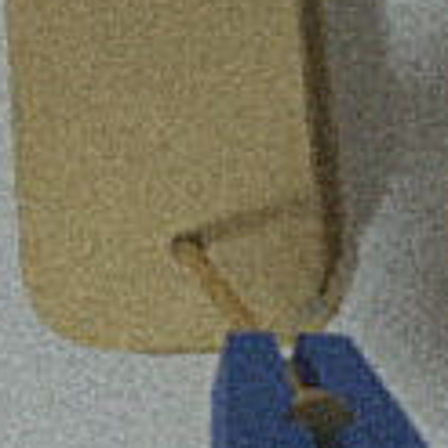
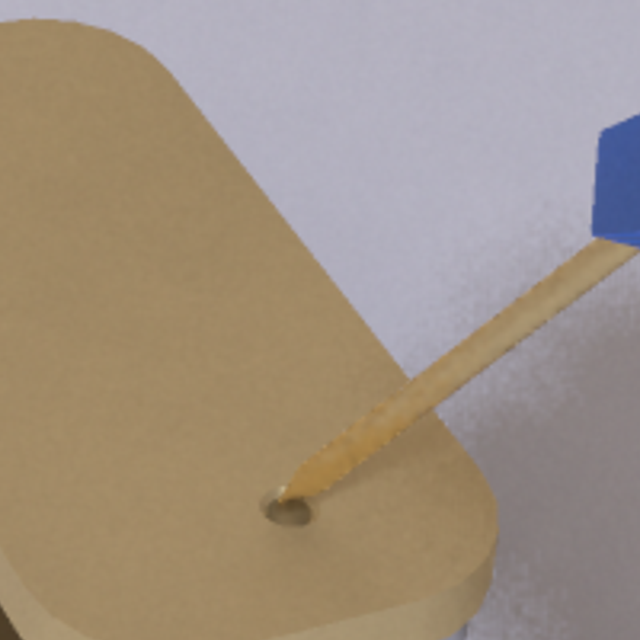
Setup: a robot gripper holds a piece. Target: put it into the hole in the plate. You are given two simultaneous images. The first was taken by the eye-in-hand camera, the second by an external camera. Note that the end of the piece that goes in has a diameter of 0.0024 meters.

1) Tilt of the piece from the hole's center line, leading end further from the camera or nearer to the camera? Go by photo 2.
Further
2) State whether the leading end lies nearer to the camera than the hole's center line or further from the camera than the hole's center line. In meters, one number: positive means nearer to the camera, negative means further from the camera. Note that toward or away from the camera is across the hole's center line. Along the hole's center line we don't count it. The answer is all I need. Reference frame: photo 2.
0.0000
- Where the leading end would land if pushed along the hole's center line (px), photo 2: [279, 505]
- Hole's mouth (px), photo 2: [290, 506]
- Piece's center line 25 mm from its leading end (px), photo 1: [236, 314]
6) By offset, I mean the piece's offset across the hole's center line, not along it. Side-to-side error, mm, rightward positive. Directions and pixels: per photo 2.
-0.7 mm
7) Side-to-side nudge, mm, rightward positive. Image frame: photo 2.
0.7 mm
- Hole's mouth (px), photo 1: [188, 246]
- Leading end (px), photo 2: [280, 502]
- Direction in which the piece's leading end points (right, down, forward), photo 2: [-0.48, 0.54, 0.69]
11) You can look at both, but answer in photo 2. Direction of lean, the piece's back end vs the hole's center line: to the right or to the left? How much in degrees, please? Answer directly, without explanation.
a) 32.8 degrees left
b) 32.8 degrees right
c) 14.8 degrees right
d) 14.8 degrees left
b
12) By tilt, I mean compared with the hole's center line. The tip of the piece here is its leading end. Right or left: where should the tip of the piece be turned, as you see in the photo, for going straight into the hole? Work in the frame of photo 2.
right
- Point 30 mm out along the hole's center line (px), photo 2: [327, 163]
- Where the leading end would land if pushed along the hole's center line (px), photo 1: [182, 243]
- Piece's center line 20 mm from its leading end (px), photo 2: [462, 363]
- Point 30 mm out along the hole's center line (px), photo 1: [108, 215]
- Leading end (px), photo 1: [182, 243]
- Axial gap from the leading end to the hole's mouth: 0.0002 m
